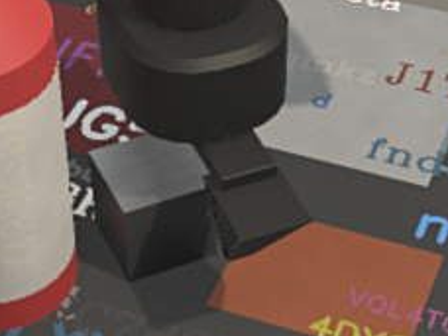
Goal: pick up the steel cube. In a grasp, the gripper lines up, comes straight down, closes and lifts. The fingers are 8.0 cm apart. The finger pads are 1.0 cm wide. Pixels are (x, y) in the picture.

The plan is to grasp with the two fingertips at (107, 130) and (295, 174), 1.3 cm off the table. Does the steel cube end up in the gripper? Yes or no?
No
